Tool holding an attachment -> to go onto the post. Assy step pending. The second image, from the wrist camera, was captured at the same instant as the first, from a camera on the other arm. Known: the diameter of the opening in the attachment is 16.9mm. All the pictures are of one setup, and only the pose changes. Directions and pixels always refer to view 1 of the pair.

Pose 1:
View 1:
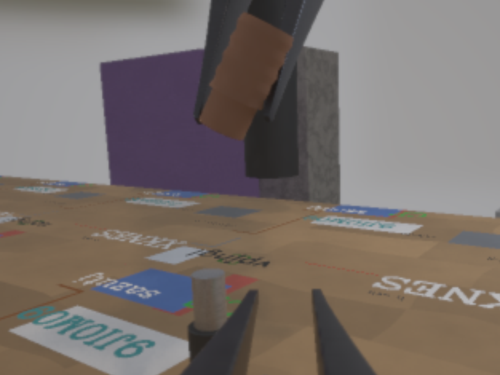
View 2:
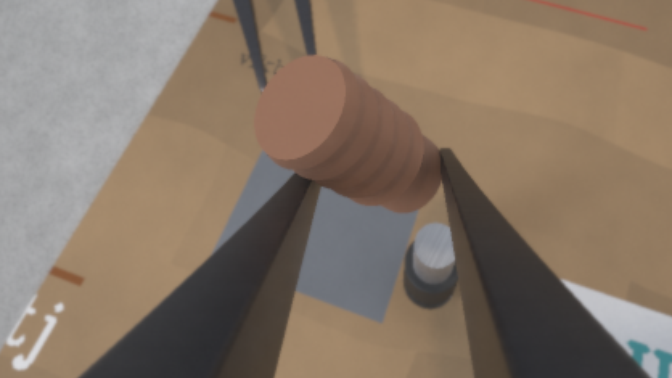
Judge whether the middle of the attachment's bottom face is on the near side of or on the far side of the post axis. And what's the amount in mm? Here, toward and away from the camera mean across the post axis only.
6 mm to the near side
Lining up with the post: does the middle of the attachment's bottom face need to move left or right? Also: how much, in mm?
10 mm left
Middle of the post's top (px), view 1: (208, 273)

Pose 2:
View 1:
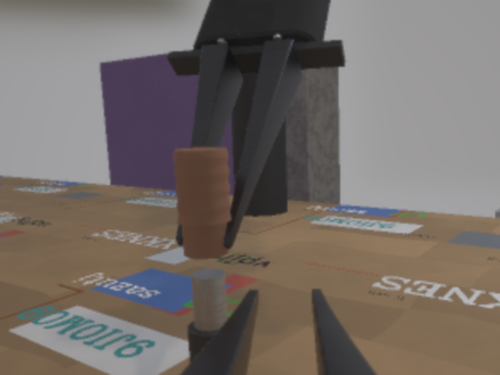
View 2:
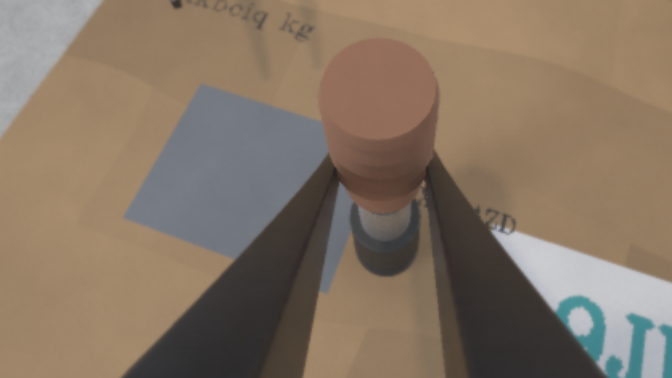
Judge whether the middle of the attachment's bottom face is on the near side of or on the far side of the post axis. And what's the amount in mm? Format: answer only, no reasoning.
0 mm
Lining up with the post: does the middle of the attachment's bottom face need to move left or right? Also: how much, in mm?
0 mm
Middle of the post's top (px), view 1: (208, 273)

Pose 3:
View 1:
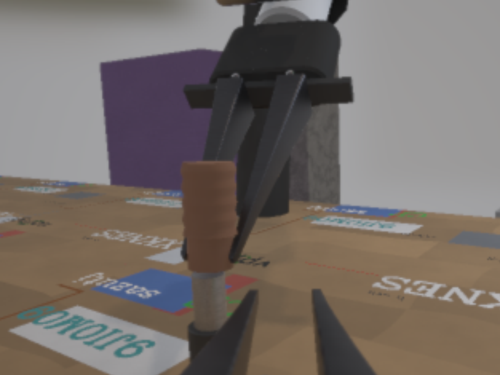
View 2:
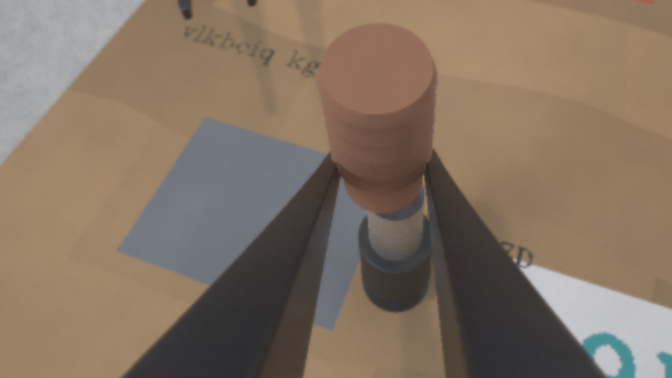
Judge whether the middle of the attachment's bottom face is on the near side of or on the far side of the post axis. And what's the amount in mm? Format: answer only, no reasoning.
4 mm to the near side
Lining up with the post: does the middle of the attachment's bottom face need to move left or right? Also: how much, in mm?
2 mm left
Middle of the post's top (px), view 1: (208, 273)

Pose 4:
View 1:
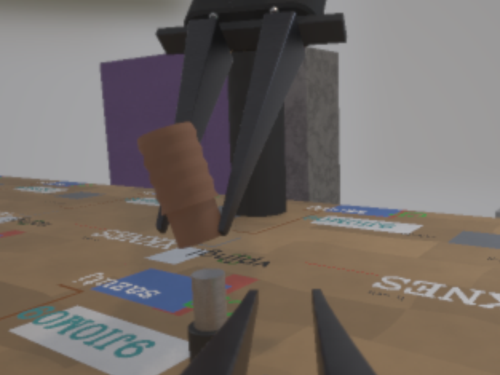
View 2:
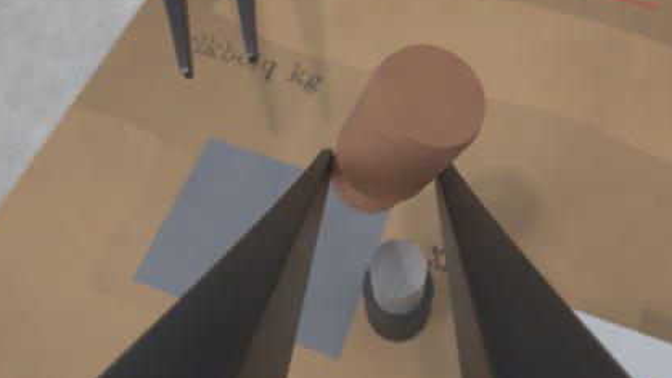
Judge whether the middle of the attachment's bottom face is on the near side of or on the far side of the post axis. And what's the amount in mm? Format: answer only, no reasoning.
20 mm to the near side
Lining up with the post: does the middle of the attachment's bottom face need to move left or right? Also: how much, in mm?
1 mm right
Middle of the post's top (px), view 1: (208, 273)

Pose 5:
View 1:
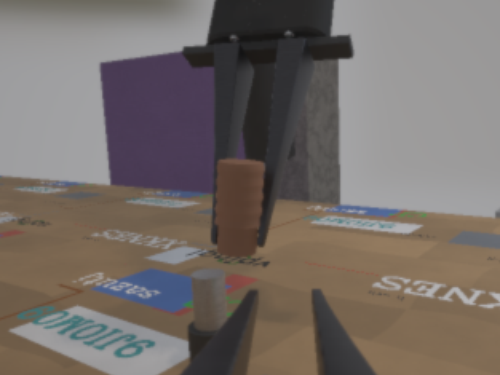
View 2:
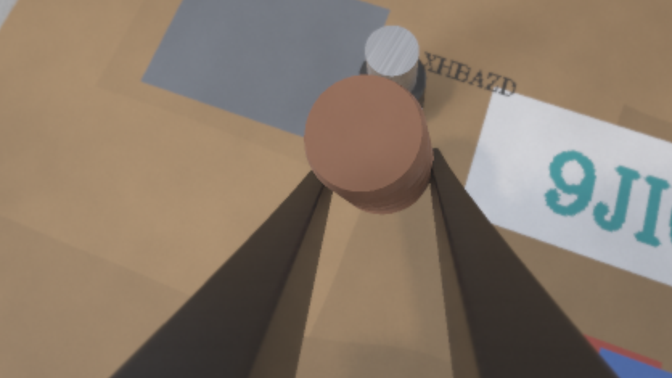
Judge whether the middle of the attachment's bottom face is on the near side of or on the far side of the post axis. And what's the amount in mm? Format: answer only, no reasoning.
32 mm to the far side
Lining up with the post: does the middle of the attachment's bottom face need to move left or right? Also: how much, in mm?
15 mm left
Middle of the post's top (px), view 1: (208, 273)

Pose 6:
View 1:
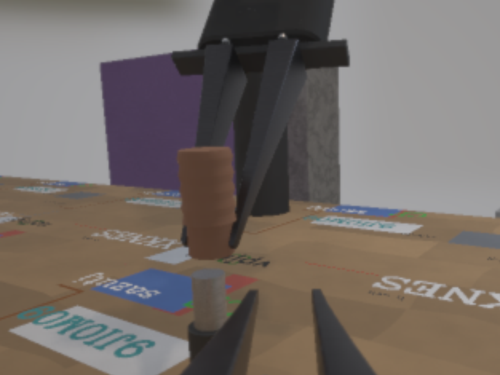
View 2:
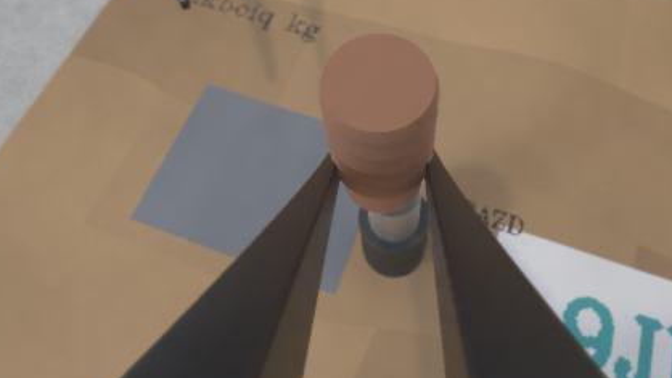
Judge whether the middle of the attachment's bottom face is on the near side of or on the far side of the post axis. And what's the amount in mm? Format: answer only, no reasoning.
1 mm to the near side
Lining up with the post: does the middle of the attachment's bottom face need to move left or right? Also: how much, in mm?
2 mm left
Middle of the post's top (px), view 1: (208, 273)
